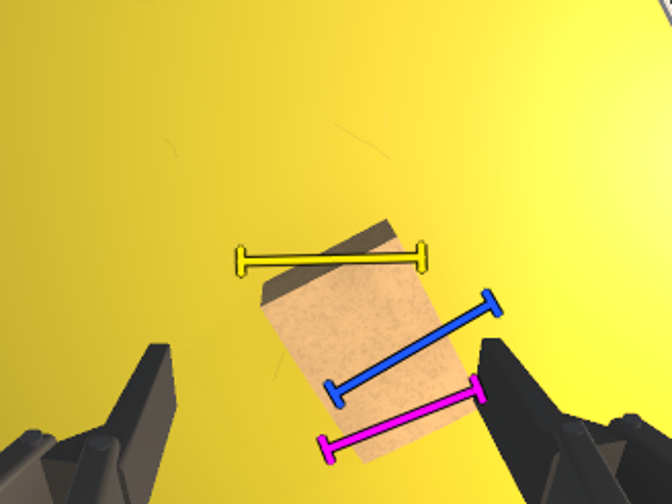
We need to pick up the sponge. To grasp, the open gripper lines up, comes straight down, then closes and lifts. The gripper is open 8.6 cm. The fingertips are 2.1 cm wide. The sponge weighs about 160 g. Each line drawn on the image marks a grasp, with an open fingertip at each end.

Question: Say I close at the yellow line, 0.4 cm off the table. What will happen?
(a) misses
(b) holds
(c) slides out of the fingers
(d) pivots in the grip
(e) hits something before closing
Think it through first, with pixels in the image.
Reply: Open fingertips: (240, 261) and (421, 257)
Way in: clear.
The fingers overlap it by 2.5 cm from their tips.
They meet a corner or a slope.
That's too steep for friction to hold.
Answer: c
